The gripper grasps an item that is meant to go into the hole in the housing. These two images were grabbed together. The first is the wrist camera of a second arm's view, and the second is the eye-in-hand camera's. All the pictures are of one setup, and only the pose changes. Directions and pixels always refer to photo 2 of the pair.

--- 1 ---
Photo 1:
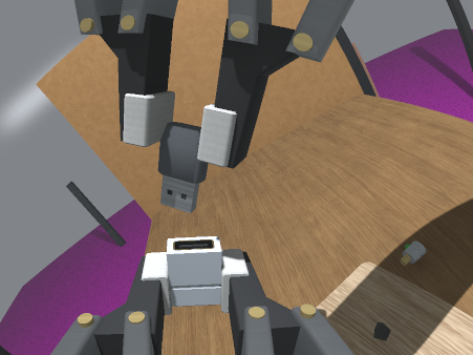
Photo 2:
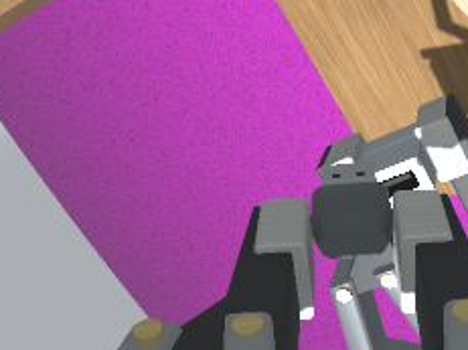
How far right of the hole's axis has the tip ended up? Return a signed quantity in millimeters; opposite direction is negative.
-11
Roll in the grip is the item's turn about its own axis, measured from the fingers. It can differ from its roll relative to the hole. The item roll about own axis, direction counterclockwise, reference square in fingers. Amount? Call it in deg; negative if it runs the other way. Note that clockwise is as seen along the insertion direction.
0
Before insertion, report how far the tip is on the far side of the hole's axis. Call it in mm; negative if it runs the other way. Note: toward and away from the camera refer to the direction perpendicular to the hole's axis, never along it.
-6
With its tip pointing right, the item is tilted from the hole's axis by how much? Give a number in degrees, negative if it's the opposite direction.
-11
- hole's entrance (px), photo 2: (393,186)
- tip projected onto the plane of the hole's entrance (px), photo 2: (354,154)
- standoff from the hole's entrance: 9 mm

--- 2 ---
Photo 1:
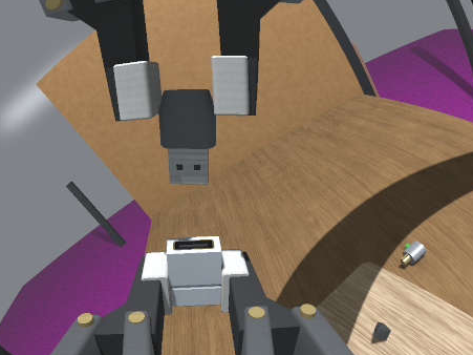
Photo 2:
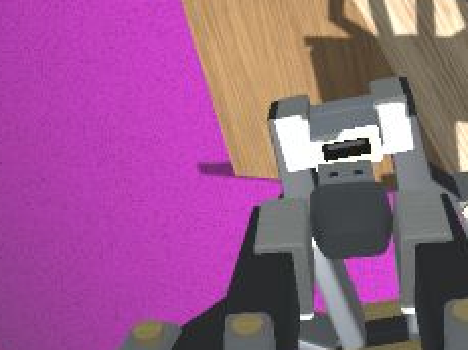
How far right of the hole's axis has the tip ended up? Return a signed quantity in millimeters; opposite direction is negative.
-1
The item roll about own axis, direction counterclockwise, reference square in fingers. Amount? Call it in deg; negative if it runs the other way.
0
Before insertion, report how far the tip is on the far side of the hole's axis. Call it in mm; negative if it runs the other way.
-5
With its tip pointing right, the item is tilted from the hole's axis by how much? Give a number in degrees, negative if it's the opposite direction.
-2
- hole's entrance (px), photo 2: (346,148)
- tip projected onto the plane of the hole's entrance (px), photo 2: (342,132)
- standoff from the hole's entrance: 20 mm

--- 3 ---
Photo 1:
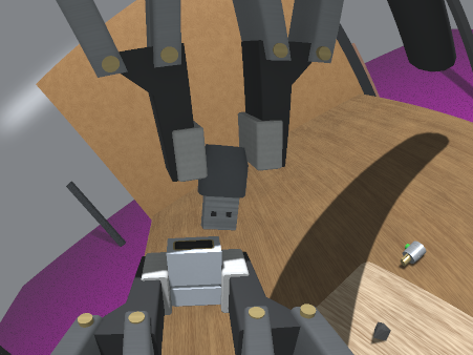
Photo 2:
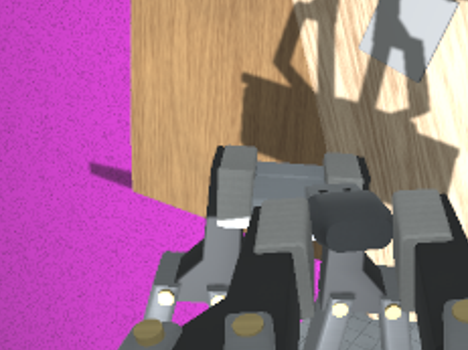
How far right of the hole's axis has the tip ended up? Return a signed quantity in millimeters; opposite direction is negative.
+10
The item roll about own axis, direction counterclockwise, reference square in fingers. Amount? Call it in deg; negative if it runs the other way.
-3
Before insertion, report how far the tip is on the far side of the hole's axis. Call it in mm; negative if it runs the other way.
-7
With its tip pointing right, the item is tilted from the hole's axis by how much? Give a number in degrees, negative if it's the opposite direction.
-8
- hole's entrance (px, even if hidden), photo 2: (288,220)
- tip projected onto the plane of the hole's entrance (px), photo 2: (330,190)
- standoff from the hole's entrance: 1 mm
